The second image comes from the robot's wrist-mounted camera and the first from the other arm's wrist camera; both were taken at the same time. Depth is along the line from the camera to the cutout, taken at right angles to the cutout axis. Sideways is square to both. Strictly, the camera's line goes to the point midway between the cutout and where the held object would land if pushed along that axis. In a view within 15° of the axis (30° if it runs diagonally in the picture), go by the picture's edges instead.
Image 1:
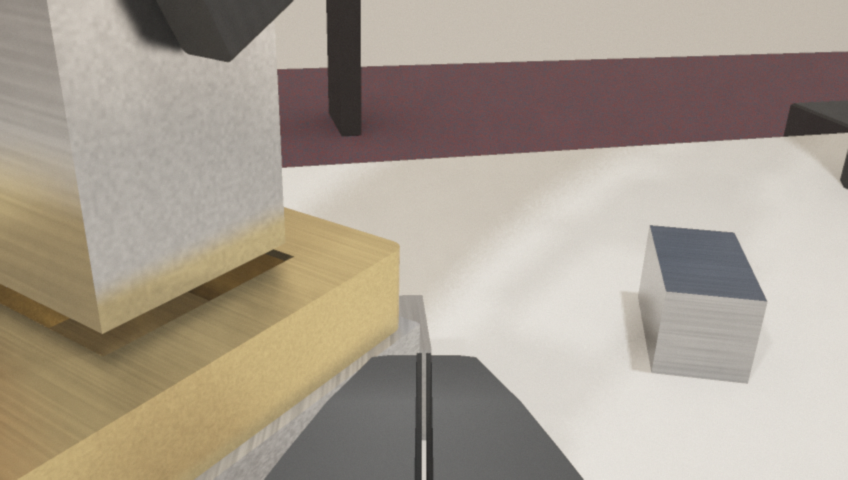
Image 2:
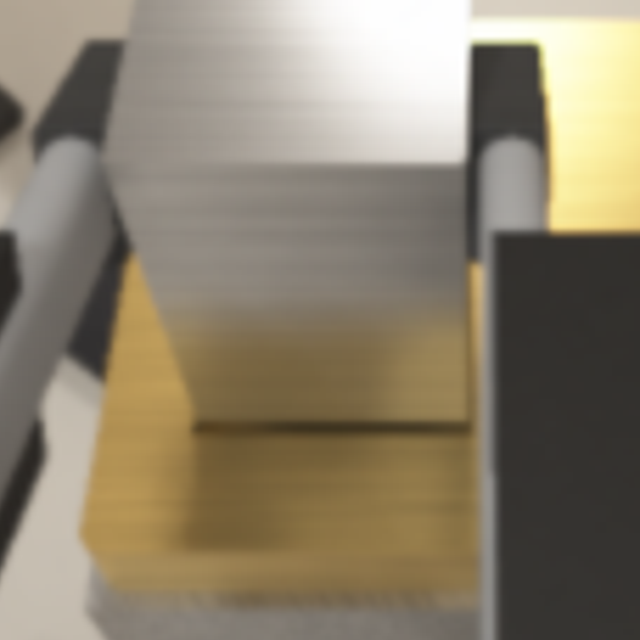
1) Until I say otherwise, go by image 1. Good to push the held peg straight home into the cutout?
Yes. It's lined up and straight, so push it straight in.

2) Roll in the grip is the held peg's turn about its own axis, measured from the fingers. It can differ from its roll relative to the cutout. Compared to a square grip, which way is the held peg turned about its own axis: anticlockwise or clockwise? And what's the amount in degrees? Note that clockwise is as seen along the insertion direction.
0 degrees
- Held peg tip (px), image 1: (127, 252)
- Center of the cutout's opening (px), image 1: (129, 266)
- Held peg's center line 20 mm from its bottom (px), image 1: (111, 144)
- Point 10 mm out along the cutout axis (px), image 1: (121, 215)
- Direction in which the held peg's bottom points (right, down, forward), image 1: [-0.03, 0.91, 0.42]
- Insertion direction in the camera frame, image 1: [-0.03, 0.91, 0.42]
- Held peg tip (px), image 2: (340, 297)
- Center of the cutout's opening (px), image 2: (342, 306)
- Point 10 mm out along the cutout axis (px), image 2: (337, 274)
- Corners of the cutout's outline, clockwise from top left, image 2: (229, 196), (469, 196), (468, 428), (198, 428)
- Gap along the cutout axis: 3 mm
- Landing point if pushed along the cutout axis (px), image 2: (342, 306)
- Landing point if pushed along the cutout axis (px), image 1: (129, 266)
